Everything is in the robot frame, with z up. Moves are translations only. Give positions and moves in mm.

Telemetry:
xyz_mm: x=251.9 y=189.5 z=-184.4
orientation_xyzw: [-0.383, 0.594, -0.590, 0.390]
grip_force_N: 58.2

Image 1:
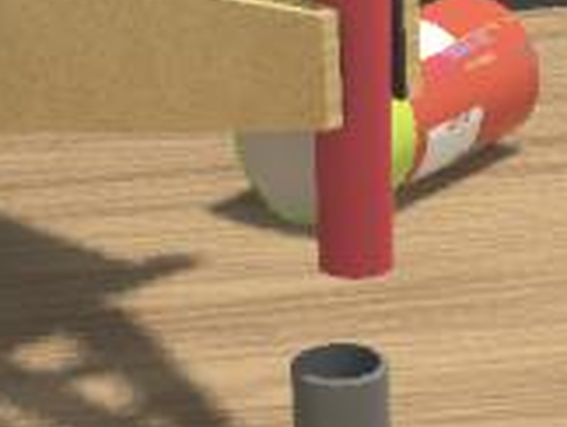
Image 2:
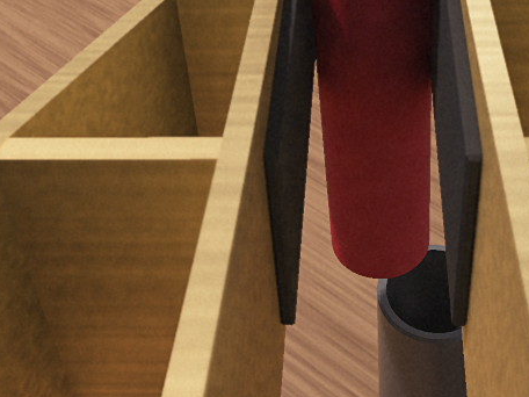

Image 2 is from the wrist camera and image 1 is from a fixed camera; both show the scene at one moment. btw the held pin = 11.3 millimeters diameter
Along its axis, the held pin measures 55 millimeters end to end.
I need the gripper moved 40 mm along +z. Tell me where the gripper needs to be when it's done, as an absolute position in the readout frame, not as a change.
x=251.9 y=189.5 z=-144.4

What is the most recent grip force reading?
58.2 N
